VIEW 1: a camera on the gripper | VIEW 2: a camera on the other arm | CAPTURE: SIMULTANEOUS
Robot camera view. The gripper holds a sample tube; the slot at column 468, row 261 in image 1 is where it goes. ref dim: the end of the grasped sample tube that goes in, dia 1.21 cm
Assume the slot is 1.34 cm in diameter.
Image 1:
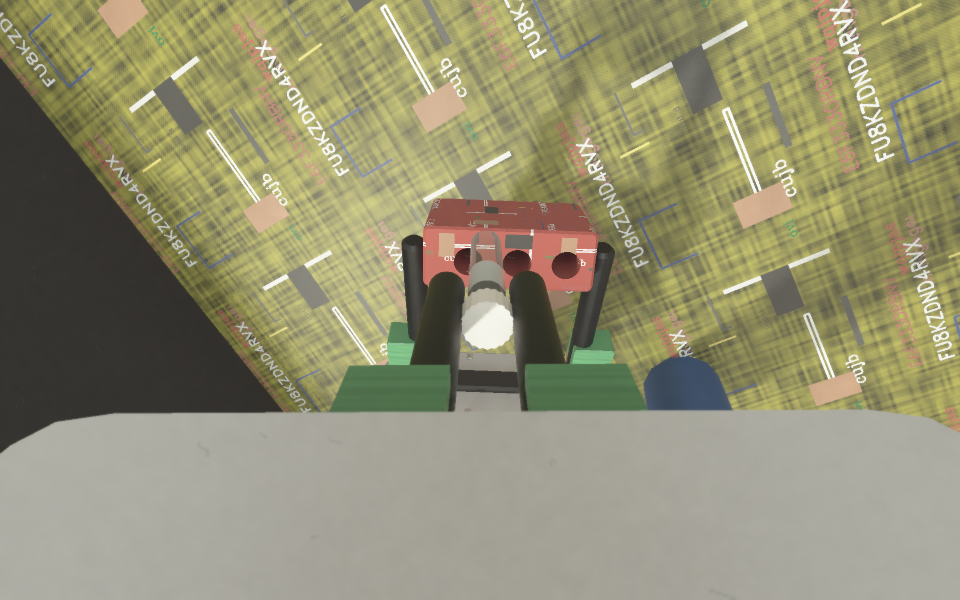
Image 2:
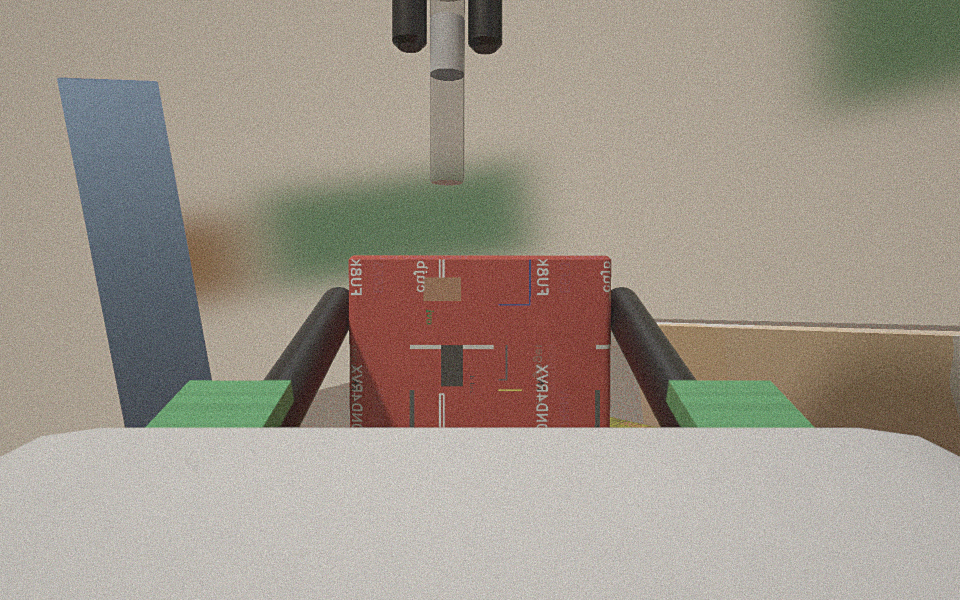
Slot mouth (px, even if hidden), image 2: [421, 257]
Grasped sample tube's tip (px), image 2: [447, 182]
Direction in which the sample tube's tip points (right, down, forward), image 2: [0.00, 1.00, 0.03]

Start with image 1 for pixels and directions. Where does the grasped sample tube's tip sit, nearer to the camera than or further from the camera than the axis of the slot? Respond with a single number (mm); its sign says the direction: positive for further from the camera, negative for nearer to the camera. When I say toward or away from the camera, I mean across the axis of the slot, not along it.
-17.7

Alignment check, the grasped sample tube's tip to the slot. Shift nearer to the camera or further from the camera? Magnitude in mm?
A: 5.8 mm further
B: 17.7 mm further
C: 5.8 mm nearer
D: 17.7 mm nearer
B

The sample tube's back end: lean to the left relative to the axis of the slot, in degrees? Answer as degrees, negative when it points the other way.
0
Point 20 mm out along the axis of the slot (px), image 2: [420, 194]
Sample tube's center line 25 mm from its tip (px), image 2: [447, 110]
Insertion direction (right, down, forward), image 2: [0.00, 1.00, 0.03]
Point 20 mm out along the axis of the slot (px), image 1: [466, 277]
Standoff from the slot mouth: 26.9 mm
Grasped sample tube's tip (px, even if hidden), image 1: [485, 243]
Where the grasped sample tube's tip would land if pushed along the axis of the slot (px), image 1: [485, 225]
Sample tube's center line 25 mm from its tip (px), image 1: [486, 264]
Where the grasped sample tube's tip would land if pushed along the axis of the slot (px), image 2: [447, 259]

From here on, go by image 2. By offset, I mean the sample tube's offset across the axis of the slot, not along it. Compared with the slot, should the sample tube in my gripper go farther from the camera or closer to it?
It should go closer to the camera.
